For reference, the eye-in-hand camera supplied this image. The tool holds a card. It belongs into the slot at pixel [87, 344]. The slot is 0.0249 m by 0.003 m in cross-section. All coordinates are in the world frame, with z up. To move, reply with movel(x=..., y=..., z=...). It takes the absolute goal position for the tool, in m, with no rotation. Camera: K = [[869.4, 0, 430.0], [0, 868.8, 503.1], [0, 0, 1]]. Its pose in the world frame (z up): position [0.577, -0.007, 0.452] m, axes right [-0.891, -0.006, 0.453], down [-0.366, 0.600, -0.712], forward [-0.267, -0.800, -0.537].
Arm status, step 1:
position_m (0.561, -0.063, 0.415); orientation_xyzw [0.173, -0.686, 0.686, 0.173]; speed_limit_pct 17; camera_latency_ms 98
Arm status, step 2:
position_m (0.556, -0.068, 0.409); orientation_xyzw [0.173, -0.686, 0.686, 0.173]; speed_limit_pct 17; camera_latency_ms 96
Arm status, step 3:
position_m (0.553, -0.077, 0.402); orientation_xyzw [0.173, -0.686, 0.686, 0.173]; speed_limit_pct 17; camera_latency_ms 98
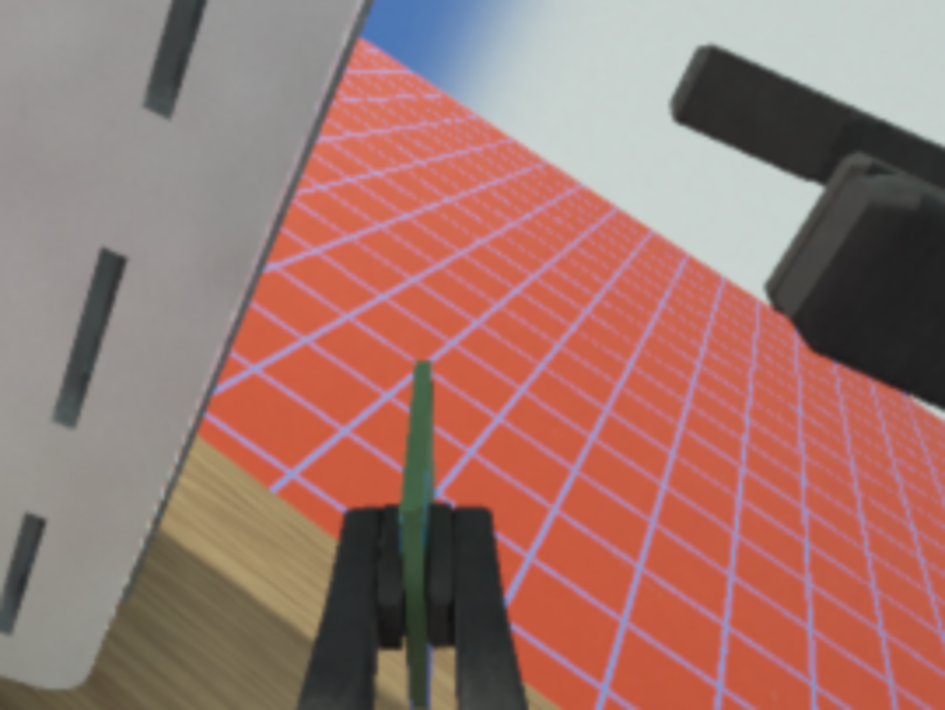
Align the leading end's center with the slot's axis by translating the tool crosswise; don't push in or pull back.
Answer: movel(x=0.594, y=-0.077, z=0.396)
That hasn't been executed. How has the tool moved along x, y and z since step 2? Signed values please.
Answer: (-0.003, -0.009, -0.007)
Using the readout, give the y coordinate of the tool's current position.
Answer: -0.077 m
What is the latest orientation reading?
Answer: [0.173, -0.686, 0.686, 0.173]
